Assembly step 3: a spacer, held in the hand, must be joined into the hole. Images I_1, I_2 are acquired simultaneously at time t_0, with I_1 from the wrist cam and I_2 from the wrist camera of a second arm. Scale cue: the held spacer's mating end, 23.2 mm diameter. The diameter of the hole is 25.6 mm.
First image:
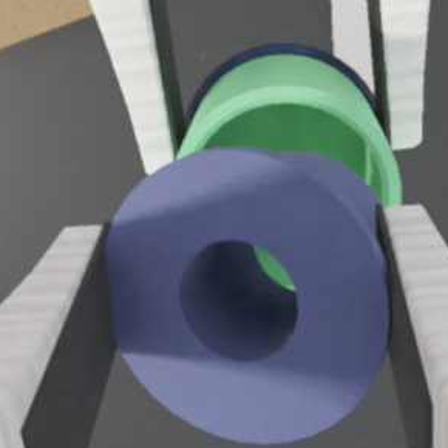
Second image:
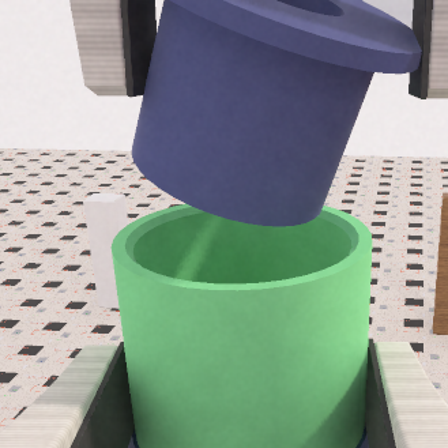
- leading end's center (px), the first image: (301, 242)
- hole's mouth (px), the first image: (285, 199)
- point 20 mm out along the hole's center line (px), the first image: (287, 259)
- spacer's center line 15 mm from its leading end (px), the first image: (258, 282)
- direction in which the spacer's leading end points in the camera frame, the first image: [0.32, -0.21, 0.92]
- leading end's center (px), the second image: (230, 174)
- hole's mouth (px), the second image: (243, 236)
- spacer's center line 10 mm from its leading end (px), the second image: (254, 94)
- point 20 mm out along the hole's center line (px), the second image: (235, 57)
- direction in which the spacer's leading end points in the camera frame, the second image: [-0.32, 0.79, 0.52]
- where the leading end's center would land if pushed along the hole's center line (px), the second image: (232, 226)
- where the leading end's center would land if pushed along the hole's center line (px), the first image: (300, 224)

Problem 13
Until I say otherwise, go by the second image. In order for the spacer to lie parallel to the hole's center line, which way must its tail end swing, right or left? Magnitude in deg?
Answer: left, 18.2°

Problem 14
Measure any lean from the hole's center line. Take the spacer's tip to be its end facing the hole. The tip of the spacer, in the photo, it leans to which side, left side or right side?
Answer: left

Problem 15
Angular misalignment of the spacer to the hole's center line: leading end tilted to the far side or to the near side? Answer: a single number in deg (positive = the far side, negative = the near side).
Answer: 8.1

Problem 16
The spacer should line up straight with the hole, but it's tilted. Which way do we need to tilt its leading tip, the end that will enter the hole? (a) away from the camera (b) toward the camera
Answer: b

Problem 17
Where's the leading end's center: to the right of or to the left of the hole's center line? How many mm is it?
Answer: left, 1 mm

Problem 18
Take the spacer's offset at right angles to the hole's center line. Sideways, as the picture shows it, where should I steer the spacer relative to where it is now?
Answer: Further right

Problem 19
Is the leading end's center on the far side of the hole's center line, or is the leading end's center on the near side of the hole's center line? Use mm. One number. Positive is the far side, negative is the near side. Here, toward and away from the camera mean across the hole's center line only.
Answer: 4
